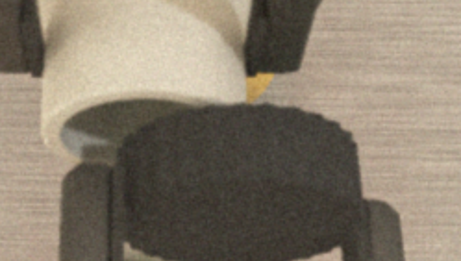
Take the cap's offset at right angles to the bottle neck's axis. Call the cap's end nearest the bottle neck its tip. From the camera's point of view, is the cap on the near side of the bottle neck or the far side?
The far side.
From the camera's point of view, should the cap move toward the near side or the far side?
Toward the near side.
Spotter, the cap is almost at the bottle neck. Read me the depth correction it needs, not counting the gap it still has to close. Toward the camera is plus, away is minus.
+5.8 mm
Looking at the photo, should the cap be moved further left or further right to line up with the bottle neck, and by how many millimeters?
Further left, 13.7 mm
